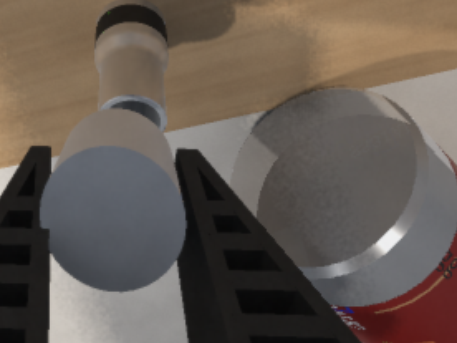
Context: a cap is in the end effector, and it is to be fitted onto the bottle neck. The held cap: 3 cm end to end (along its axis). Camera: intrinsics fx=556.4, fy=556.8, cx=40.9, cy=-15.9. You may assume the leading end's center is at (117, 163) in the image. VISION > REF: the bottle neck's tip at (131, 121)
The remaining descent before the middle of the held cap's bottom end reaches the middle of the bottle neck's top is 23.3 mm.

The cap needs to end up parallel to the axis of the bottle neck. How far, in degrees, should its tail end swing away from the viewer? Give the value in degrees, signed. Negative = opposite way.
33
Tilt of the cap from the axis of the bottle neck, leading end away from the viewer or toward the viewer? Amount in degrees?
Away, 33°
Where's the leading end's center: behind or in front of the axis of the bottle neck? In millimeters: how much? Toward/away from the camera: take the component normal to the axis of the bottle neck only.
In front, 11 mm
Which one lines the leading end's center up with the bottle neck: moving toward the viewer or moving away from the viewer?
Away
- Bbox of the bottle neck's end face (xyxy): [97, 95, 167, 145]
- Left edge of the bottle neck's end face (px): (97, 120)
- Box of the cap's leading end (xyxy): [62, 108, 173, 218]
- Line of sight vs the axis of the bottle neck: 46°
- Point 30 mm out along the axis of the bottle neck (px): (133, 221)
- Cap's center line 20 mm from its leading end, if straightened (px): (115, 246)
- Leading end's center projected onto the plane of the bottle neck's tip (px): (118, 90)
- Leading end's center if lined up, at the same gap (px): (132, 195)
